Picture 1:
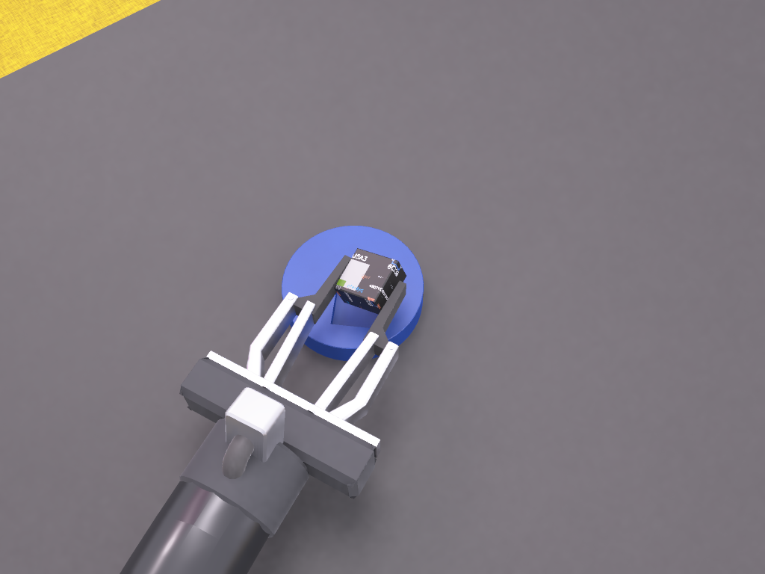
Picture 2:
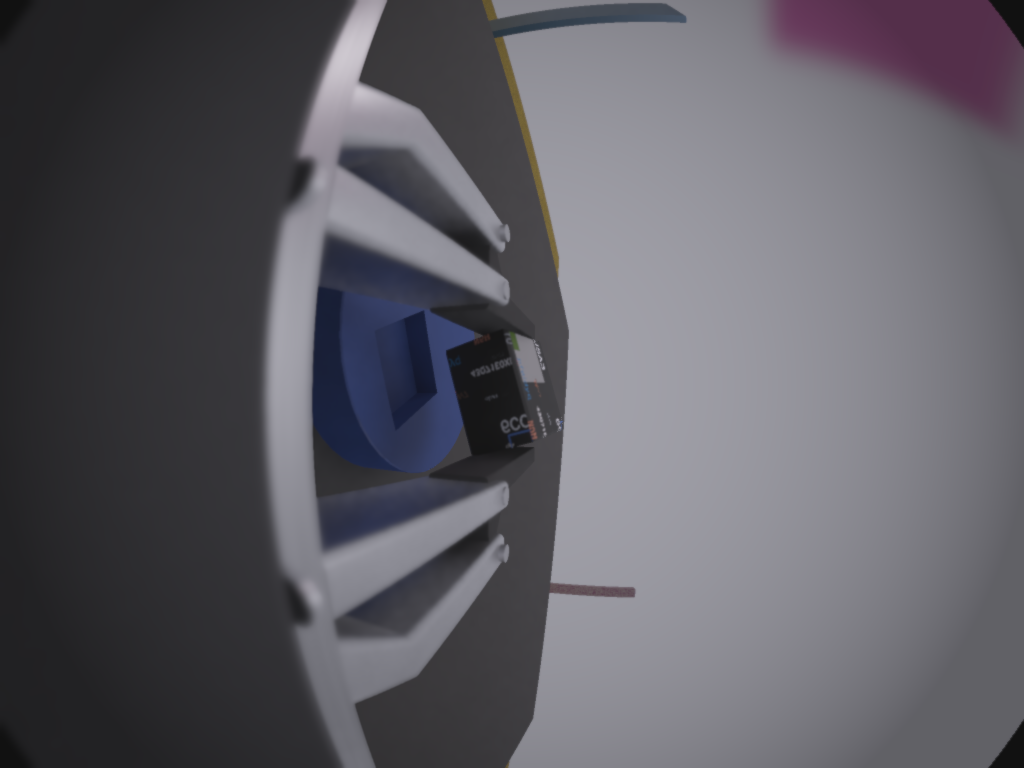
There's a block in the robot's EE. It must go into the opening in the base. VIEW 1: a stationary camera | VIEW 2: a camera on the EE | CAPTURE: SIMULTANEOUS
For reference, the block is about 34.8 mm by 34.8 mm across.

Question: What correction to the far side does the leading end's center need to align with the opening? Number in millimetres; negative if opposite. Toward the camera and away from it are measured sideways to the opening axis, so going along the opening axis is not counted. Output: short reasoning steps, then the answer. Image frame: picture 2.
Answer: Picture 2: leading end at [481, 401], opening at [410, 366]
Picture 1: leading end at [375, 289], opening at [357, 305]
Let g be the gap along the axis, d the offset away from picture 2's camera, and s the offset downward in picture 2
s ≈ 12.9 mm
In picture 2 it looks 24.8 mm out along the axis: 0.86 g + 0.51 d - 0.03 s = 24.8
In picture 1 it looks 13.6 mm across the axis (right is positive): 0.53 d + 0.85 s = 13.6
Solving: g = 26.3 mm, d = 5.0 mm
Final answer: -5.0

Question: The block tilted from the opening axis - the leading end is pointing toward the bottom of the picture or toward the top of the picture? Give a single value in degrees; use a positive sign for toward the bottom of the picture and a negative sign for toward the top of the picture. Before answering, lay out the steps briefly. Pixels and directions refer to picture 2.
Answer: Leading end at [481, 401]
20 mm back along its center line: [532, 385]
If it were straight, that would be at [536, 402]
The difference has a component of 16.4 px toward the top of the picture
At about 2.95 px/mm, that's 16.4 / 2.95 = 5.6 mm
Its back end leans asin(5.6 / 20) = 16° that way, so its leading end points toward the bottom of the picture
Final answer: 16

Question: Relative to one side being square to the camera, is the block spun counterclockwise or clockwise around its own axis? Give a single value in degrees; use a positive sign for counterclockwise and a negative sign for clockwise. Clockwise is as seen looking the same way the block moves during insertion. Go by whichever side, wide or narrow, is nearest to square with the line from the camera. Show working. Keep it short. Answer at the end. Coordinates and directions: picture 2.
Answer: Across its leading end, its midline runs from [470, 357] to [493, 446]
Square to the camera, that would run from [467, 357] to [495, 446]
So it's rolled about 6° clockwise
Final answer: -6

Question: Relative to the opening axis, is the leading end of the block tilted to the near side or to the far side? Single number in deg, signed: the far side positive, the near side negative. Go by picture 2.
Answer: 6

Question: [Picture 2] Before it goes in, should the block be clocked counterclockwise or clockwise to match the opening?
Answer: counterclockwise

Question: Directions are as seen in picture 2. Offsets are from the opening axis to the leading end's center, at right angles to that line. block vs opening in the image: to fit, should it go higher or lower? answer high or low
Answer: high

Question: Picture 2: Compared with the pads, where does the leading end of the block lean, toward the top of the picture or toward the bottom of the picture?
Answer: down
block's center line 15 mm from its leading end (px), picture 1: [368, 279]
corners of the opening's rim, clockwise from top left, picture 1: [337, 282], [384, 287], [378, 328], [330, 324]
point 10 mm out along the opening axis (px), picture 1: [357, 298]
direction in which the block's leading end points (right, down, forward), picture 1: [0.31, 0.50, 0.81]
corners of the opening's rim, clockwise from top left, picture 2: [374, 330], [424, 310], [437, 392], [395, 431]
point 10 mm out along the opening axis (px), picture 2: [433, 365]
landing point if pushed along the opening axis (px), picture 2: [416, 400]
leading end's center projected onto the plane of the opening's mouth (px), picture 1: [376, 307]

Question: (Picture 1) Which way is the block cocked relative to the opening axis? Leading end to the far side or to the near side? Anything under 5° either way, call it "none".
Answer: none

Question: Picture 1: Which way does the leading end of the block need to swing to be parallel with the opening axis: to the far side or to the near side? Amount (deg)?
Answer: 3° to the far side
